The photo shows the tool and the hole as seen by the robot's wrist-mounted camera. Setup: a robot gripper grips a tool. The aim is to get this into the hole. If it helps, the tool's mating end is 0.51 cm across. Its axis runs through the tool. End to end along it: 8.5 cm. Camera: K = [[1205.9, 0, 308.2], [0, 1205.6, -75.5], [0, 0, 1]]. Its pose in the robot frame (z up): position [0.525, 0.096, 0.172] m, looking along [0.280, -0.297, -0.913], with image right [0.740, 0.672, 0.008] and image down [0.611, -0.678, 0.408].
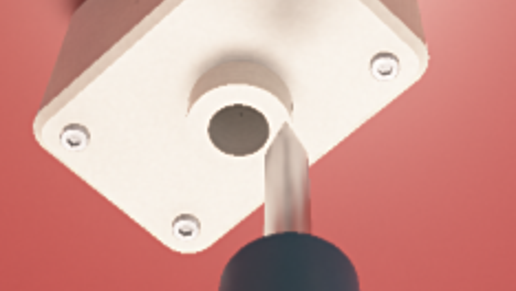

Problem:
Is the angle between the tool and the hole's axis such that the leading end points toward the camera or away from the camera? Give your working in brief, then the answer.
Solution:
Leading end at (285,124)
30 mm back along its center line: (289,279)
If it were straight, that would be at (282,290)
The difference has a component of 10.8 px toward the camera
At about 7.85 px/mm, that's 10.8 / 7.85 = 1.4 mm
Its back end leans asin(1.4 / 30) = 3° that way, so its leading end points away from the camera
Final answer: away
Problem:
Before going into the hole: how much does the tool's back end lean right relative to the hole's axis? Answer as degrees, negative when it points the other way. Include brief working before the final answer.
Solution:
Leading end at (285,124)
30 mm back along its center line: (289,279)
If it were straight, that would be at (282,290)
The difference has a component of 5.5 px right
At about 9.91 px/mm, that's 5.5 / 9.91 = 0.6 mm
Its back end leans asin(0.6 / 30) = 1° that way, so its leading end points left
Final answer: 1
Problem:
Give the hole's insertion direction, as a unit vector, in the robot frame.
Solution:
[0.00, 0.00, -1.00]
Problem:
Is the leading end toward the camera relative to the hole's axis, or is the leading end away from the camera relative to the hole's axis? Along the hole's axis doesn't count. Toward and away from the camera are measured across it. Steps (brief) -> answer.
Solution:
Leading end at (285,124), hole at (238,130)
Gap along the axis ≈ 6.2 mm
Pushed straight in, it lands at (286,97)
Its miss has a component of 35.3 px toward the camera
Scale that way ≈ 6.56 px/mm
Offset = 35.3 / 6.56 = 5.4 mm
Final answer: toward
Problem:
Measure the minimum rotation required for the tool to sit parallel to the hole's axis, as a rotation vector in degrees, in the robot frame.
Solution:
[3, 1, 0]
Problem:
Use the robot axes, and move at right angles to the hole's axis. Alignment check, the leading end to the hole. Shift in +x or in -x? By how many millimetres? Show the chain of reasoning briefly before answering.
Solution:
Move right ≈ -5.9 mm, along [0.78, 0.63, 0.00]
Move away from the camera ≈ 5.4 mm, along [0.63, -0.78, 0.00]
x: -5.9 × 0.78 + 5.4 × 0.63 = -1.2 mm
Final answer: 1.2 mm -x
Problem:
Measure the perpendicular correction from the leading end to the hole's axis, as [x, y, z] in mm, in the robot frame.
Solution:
[-1.2, -7.9, 0.0]
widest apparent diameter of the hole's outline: 62 px
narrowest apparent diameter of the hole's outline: 52 px
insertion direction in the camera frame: [-0.01, -0.41, 0.91]
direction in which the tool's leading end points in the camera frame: [-0.03, -0.37, 0.93]
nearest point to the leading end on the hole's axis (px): (236,158)
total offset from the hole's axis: 8.0 mm
